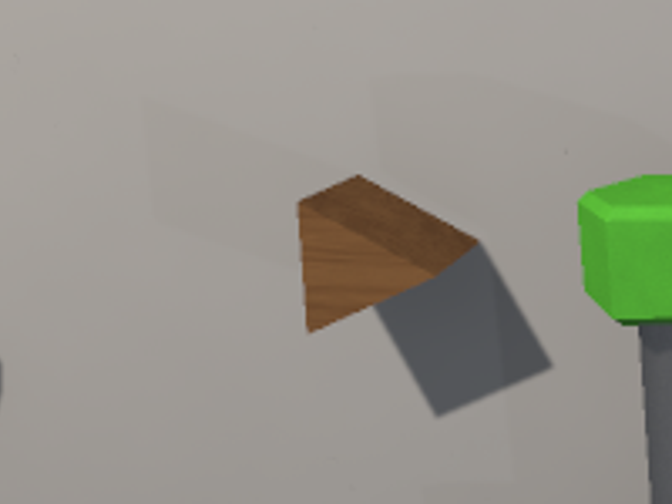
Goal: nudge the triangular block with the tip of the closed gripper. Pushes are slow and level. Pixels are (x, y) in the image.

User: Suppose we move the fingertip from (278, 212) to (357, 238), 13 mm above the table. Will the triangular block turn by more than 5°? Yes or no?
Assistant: No
